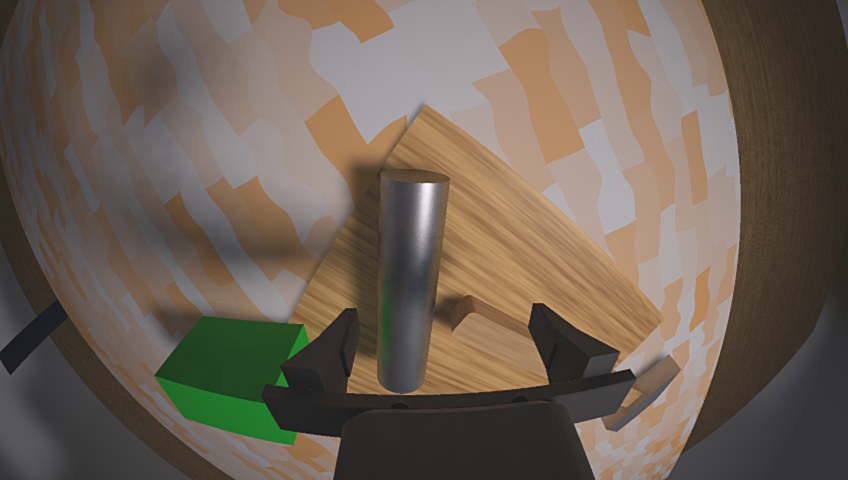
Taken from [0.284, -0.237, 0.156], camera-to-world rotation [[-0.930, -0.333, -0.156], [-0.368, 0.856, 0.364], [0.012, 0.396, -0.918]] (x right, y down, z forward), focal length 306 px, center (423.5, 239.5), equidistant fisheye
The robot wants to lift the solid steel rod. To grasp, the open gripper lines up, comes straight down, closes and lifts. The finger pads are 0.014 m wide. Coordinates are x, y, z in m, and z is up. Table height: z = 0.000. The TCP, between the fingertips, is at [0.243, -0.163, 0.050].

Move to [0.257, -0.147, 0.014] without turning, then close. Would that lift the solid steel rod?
Yes

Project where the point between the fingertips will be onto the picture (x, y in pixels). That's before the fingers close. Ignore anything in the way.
[406, 293]

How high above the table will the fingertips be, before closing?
0.014 m

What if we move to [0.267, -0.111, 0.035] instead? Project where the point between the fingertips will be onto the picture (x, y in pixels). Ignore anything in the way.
[366, 357]

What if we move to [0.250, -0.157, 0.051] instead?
[426, 325]

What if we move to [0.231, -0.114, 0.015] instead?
[427, 347]
